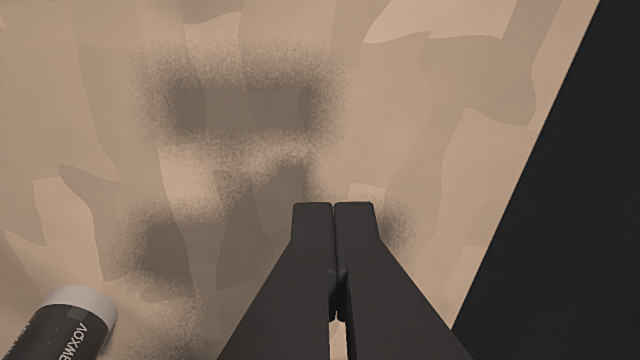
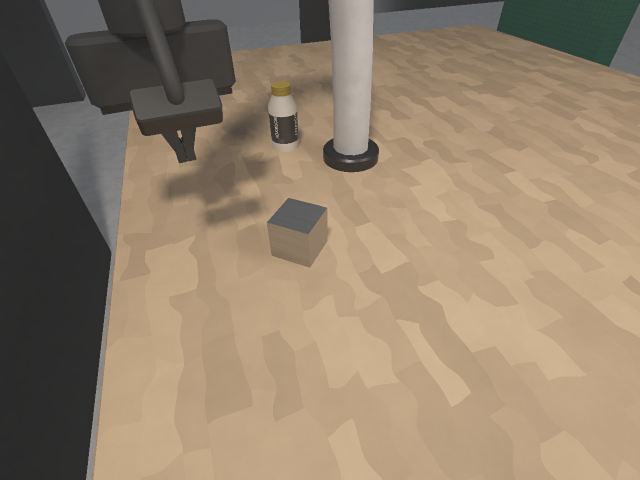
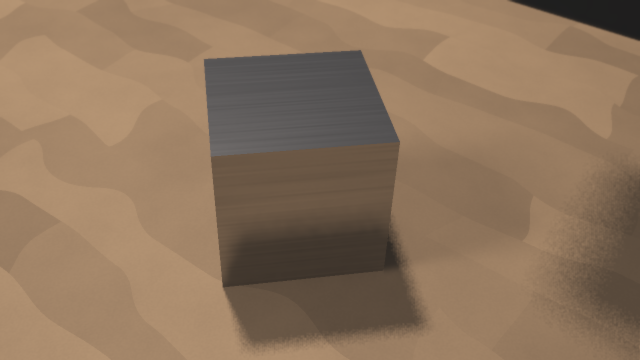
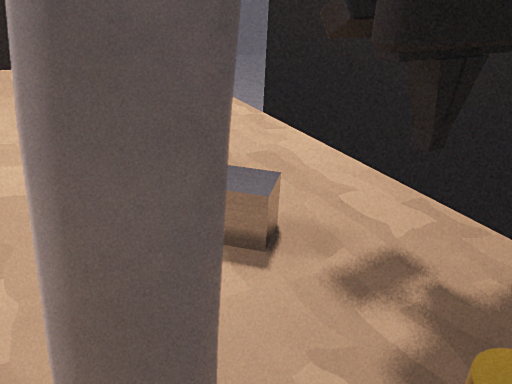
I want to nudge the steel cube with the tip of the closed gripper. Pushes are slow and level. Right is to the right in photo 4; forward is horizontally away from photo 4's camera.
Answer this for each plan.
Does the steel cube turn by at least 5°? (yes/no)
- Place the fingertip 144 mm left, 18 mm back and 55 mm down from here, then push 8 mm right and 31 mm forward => no
